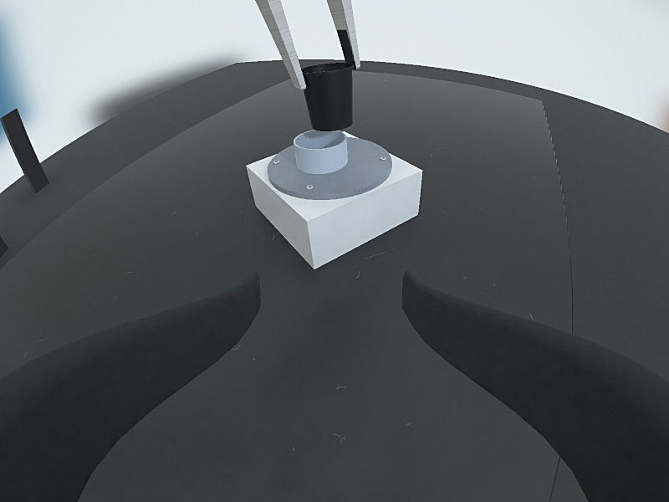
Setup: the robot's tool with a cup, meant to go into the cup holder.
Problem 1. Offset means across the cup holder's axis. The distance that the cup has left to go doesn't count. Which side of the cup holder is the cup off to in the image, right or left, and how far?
Right, 11.3 mm

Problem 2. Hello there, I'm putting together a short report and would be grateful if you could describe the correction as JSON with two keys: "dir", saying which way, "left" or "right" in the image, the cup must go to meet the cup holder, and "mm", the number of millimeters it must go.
{"dir": "left", "mm": 11.3}

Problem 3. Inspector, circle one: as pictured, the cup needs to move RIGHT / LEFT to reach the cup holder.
Left

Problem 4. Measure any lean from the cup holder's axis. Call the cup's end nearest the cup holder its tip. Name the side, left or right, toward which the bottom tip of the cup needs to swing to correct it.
left

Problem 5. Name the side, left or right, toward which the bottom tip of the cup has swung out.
right

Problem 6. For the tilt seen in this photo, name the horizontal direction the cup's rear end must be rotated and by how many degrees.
Right, 2.2°

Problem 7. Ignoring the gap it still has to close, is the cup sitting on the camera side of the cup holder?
No

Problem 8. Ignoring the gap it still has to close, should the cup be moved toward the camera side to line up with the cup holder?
Yes
